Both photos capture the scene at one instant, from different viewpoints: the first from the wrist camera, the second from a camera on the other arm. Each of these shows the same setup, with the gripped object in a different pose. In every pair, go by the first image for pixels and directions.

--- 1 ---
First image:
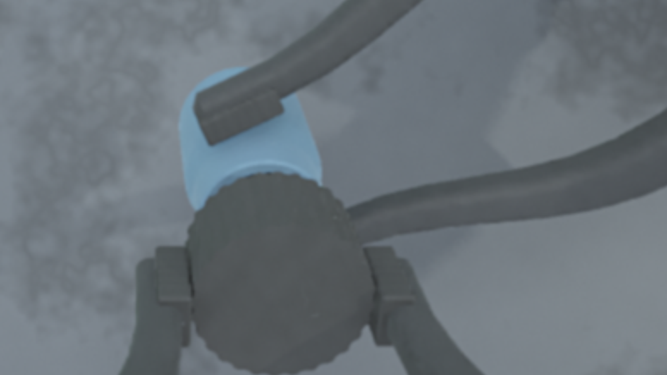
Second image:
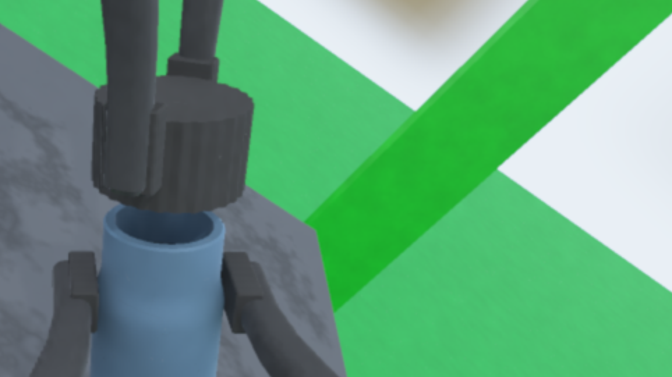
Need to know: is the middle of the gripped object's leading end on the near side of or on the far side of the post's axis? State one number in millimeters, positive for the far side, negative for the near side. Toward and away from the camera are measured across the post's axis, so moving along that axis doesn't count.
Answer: 0
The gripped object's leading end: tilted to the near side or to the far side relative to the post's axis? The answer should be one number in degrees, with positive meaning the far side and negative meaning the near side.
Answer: 0
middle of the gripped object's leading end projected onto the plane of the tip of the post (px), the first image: (263, 220)
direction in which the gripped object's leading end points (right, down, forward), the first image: [-0.03, -0.46, 0.89]

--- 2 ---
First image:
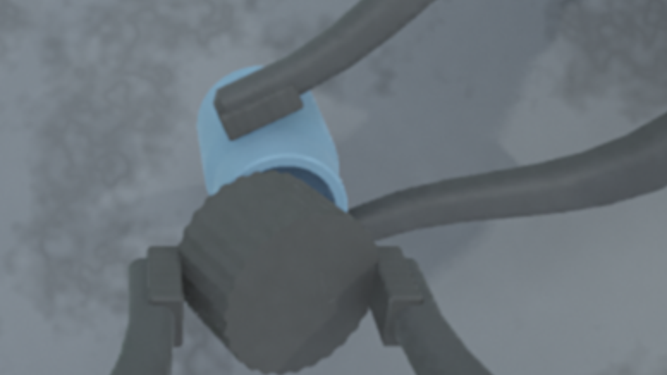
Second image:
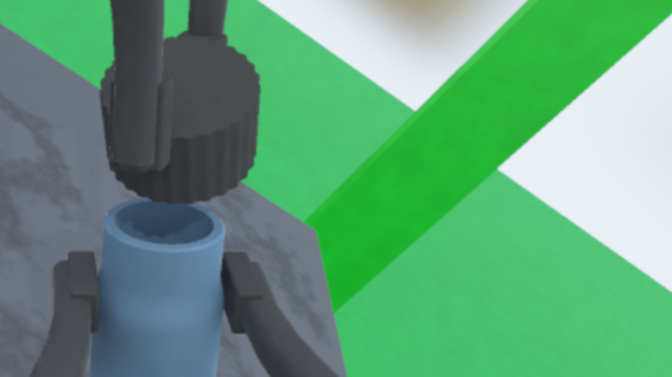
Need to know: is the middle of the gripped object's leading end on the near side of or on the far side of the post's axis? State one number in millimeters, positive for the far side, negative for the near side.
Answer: -2
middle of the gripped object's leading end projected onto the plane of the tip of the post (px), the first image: (242, 212)
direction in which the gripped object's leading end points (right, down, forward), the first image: [-0.44, -0.38, 0.81]

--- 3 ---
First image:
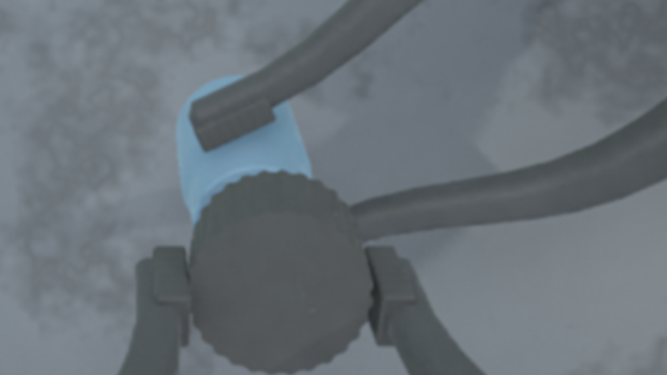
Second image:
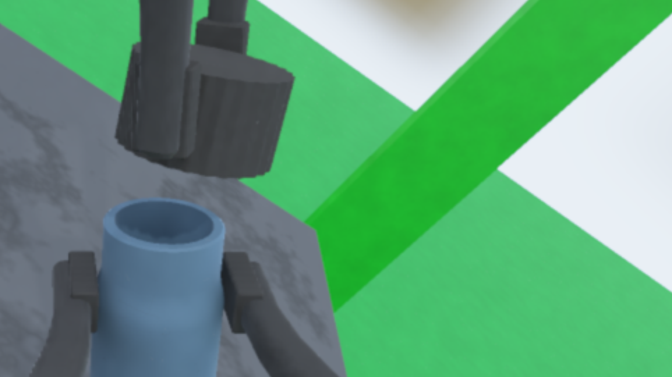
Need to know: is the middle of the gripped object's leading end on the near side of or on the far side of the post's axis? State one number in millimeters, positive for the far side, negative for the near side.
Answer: -5
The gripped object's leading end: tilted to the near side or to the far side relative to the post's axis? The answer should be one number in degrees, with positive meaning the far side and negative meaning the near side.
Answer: 7
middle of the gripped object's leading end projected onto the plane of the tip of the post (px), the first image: (263, 201)
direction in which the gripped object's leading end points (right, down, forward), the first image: [0.07, -0.36, 0.93]
